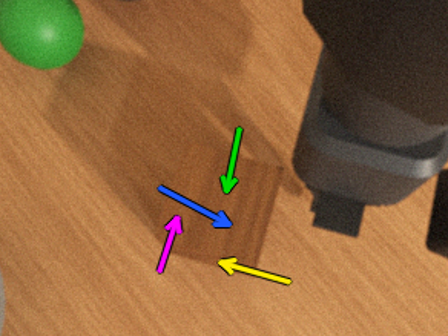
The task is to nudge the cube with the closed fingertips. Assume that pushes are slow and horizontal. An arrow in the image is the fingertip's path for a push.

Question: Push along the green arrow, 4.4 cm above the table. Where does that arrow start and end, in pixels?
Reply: From (239, 129) to (226, 190)

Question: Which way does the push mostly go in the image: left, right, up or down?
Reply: down

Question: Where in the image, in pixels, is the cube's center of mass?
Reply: (222, 214)

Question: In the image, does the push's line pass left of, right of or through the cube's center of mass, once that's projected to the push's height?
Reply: Through it

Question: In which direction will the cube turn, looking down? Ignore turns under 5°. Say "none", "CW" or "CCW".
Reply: none
